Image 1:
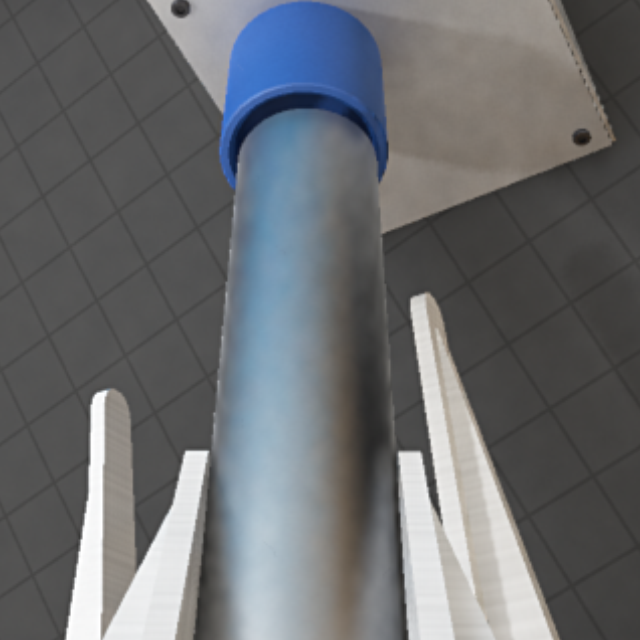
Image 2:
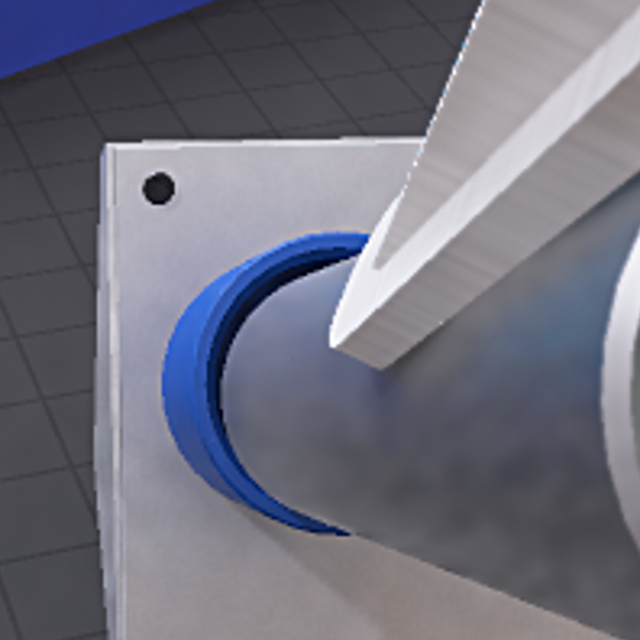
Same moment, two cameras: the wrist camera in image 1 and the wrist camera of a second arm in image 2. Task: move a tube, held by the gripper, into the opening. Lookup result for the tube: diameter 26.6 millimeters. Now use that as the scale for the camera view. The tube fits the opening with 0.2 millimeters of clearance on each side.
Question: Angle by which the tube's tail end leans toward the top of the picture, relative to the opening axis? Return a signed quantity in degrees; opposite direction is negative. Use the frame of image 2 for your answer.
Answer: 0
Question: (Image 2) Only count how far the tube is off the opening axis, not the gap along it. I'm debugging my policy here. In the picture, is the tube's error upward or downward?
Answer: Downward
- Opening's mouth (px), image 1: (303,155)
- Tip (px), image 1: (307,166)
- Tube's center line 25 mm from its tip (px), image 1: (306,249)
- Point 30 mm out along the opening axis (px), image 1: (302,255)
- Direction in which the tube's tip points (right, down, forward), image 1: [0.02, -0.60, 0.80]
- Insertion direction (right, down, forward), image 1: [0.02, -0.60, 0.80]
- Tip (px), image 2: (346,395)
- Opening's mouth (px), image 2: (340,383)
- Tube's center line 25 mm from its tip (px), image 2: (402,395)
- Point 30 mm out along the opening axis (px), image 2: (408,380)
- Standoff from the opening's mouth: 2.1 mm
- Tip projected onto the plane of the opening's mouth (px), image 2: (342,395)
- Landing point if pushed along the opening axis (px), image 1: (307,160)
